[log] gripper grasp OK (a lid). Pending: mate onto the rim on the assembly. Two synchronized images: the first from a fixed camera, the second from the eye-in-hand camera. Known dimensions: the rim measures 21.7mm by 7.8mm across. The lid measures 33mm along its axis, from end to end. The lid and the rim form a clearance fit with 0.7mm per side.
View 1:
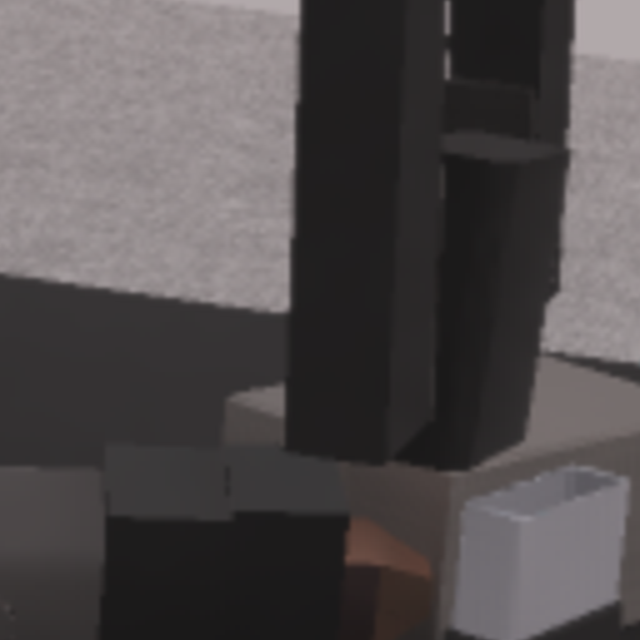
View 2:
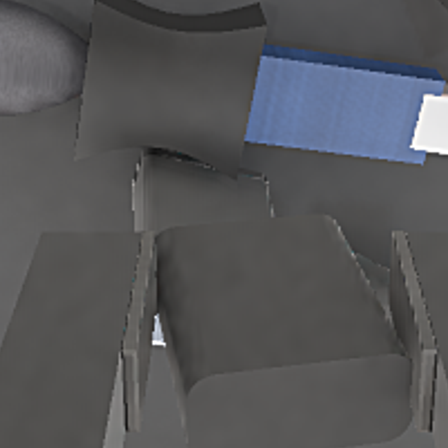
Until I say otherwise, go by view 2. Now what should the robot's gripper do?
Tilt the lid's tail end 6° left and 2° to the near side, pivoting on its leading end. Turn it 17° clockwise, as seen from its tail end. Move the lid 5.3 mm left and 12.6 mm to the far side. Then push it straight on.
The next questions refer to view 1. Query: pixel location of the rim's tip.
[549, 491]
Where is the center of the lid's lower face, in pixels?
[443, 446]
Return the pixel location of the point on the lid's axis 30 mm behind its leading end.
[486, 175]
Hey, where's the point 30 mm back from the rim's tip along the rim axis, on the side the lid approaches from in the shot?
[578, 219]
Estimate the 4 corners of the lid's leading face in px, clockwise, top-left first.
[347, 453], [425, 418], [532, 439], [462, 475]
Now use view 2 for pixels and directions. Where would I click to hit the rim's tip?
[219, 332]
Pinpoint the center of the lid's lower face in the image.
[245, 258]
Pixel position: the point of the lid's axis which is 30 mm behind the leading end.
[296, 392]
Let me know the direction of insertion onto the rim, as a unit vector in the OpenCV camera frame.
[-0.09, -0.42, 0.90]
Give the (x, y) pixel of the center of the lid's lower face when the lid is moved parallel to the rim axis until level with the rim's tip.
[244, 251]
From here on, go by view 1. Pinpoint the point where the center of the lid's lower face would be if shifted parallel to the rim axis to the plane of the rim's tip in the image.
[441, 463]
